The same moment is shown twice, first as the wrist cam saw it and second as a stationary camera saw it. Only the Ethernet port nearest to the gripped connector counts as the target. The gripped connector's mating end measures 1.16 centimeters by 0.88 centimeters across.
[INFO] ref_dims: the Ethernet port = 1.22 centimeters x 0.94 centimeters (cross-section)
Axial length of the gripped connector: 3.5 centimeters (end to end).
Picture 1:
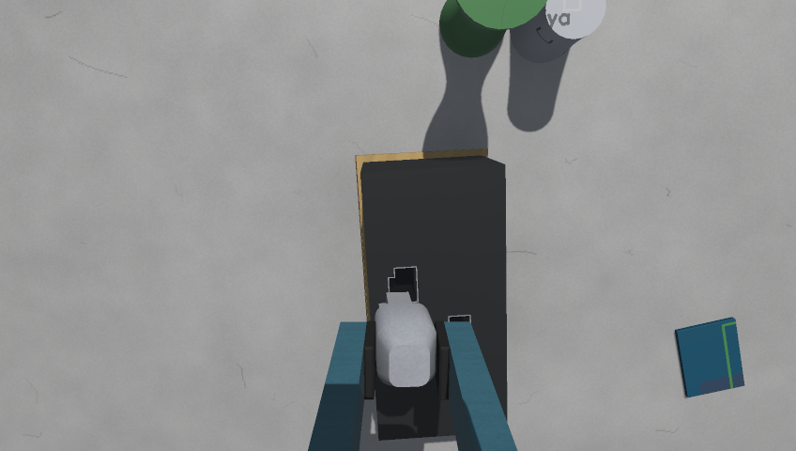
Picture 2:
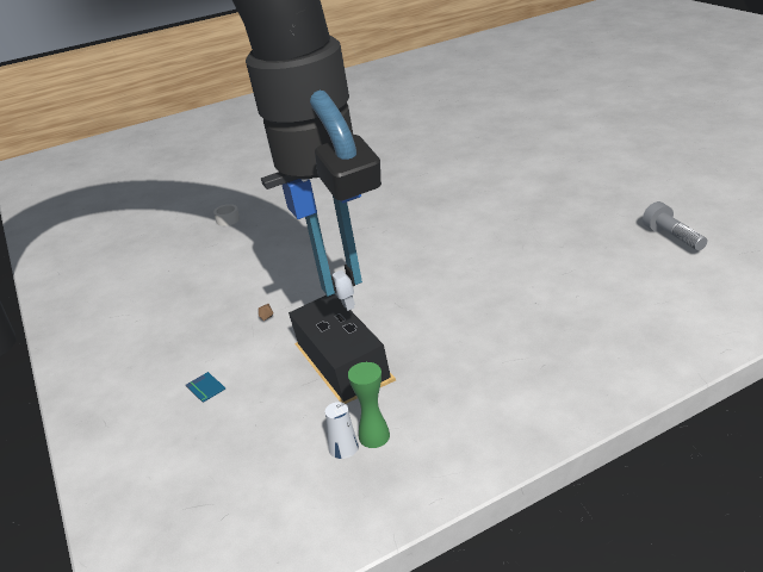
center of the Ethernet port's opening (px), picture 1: (406, 285)
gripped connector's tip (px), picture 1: (397, 310)
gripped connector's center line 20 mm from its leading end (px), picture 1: (403, 338)
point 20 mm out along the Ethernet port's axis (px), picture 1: (409, 306)
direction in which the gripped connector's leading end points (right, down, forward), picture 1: [-0.07, -0.21, 0.98]
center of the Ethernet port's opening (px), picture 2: (349, 328)
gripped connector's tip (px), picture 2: (348, 306)
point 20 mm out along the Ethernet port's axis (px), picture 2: (345, 310)
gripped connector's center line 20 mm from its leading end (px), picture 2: (343, 288)
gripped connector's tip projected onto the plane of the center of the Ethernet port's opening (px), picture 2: (353, 326)
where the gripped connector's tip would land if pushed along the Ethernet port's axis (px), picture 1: (394, 285)

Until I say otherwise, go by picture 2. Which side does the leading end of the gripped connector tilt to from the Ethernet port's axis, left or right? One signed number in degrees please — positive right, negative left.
2

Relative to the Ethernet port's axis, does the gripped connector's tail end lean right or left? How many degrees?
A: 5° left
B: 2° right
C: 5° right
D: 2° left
D

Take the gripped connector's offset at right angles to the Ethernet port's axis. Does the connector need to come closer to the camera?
Yes.

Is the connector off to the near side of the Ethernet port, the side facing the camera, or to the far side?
far

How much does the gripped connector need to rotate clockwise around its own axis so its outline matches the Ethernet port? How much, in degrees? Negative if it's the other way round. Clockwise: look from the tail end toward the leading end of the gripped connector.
-3

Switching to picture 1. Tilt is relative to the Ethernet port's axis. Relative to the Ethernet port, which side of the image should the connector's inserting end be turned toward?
Right
